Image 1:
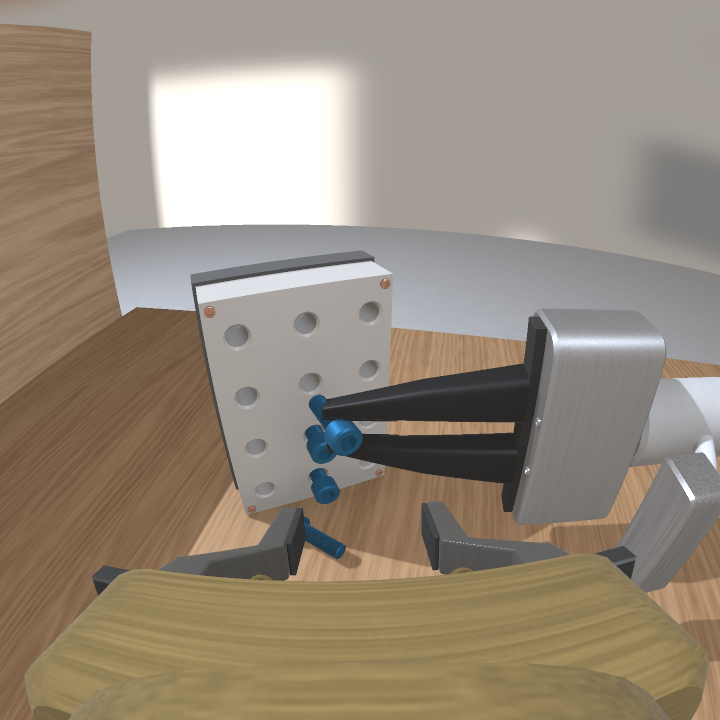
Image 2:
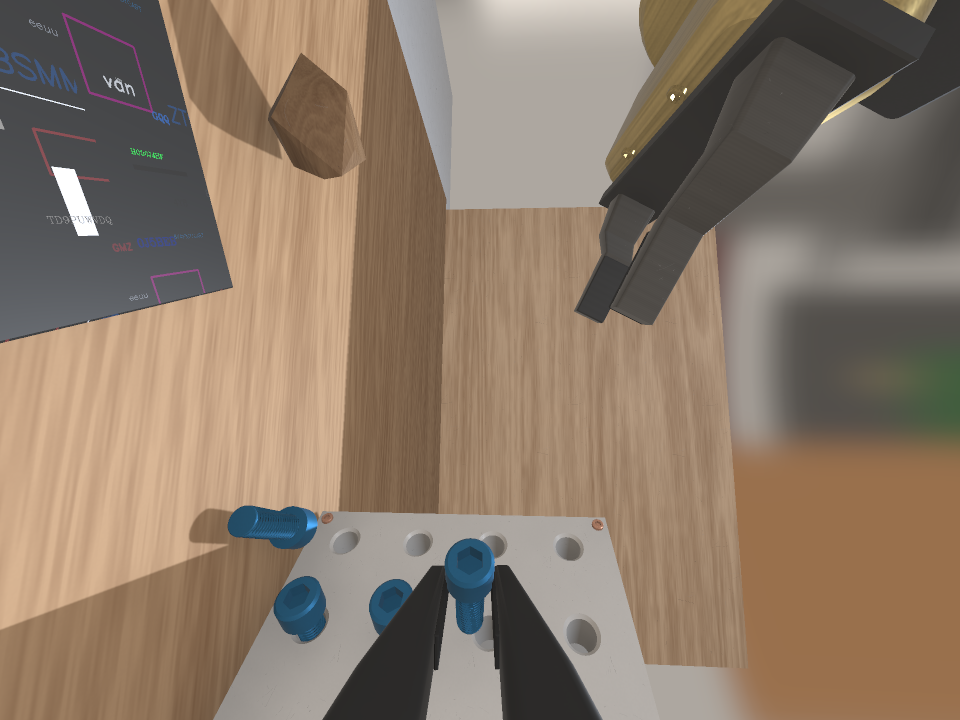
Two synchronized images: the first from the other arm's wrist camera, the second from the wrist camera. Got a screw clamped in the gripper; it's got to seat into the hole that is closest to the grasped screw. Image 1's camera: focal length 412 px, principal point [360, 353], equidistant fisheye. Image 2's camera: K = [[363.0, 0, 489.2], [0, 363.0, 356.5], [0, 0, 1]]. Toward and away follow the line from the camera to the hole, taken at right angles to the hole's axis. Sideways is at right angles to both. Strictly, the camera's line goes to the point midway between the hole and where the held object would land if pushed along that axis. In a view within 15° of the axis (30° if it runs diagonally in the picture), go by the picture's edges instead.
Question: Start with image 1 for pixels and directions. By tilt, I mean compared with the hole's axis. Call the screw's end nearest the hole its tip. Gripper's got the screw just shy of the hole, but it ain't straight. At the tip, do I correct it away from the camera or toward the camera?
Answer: Toward

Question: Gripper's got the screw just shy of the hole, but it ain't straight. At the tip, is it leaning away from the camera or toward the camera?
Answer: Away

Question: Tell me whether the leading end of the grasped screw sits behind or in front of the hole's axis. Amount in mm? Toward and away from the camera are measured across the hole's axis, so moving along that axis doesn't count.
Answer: behind, 7.7 mm

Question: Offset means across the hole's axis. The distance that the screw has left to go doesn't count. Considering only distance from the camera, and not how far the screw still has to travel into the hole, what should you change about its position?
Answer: Move it closer to the camera

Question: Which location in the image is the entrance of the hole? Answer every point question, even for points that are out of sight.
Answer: [310, 384]

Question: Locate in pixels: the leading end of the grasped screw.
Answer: [317, 402]

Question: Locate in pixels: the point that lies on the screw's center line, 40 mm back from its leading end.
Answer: [343, 437]

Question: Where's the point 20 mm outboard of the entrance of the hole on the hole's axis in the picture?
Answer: [320, 400]

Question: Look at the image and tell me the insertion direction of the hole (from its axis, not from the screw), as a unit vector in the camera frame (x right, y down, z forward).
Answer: [-0.40, -0.44, 0.80]

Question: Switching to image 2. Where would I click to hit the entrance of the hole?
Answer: [489, 630]

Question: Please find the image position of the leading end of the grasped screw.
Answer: [469, 619]

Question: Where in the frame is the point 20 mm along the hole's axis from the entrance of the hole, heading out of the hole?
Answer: [487, 605]

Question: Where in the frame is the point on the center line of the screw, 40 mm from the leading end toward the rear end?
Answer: [469, 569]

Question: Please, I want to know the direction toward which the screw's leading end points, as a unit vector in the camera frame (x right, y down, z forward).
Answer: [-0.03, 0.85, 0.52]

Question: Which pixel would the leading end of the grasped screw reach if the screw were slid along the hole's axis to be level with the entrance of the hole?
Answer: [471, 630]

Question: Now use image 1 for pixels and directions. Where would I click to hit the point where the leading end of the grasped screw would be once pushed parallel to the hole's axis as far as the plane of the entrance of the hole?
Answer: [312, 394]

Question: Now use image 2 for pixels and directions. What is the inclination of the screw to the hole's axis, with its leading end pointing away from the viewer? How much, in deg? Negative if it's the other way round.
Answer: 3

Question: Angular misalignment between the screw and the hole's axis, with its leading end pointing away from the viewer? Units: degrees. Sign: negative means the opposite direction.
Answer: 3
